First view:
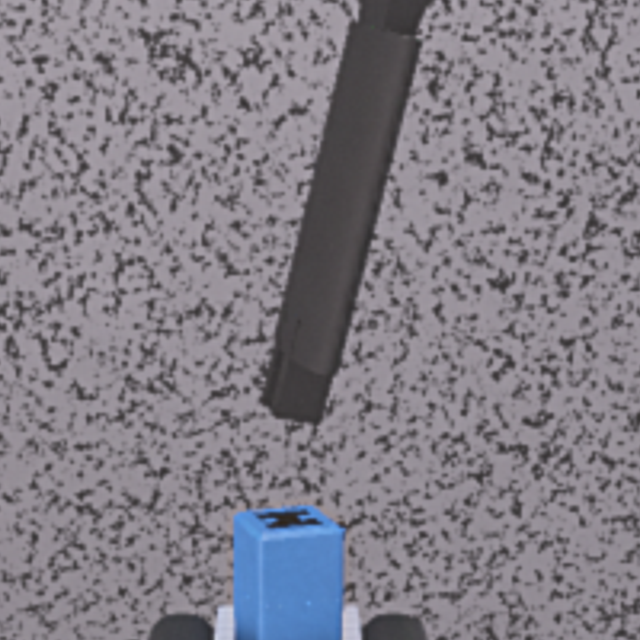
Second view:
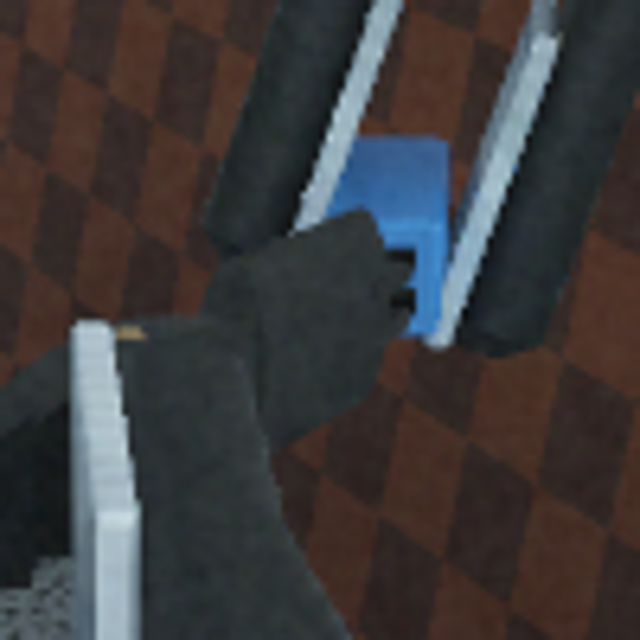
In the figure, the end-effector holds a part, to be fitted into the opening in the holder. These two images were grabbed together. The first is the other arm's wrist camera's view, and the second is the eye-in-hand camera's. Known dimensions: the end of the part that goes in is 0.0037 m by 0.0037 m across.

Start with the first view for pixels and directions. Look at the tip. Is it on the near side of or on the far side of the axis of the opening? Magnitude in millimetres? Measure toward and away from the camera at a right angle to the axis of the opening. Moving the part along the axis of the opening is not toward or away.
Near side, 1.4 mm
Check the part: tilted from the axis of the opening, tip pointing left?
Yes
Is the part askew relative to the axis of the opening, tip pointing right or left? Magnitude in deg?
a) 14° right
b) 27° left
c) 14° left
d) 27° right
c
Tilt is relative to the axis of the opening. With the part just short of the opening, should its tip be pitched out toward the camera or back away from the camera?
Out toward the camera
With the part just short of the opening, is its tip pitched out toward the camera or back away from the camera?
Back away from the camera
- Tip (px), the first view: [289, 414]
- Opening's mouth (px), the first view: [287, 519]
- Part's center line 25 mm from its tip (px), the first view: [375, 70]
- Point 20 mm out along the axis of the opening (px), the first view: [287, 251]
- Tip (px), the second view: [379, 293]
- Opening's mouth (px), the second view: [380, 280]
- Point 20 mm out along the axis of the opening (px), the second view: [363, 373]
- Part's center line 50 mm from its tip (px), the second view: [69, 454]
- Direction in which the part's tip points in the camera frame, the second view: [0.34, -0.11, 0.93]
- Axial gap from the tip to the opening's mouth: 8.3 mm
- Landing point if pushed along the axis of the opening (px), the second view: [385, 257]
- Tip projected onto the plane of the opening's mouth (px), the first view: [290, 524]
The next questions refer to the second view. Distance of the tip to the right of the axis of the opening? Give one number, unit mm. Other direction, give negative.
+0.3
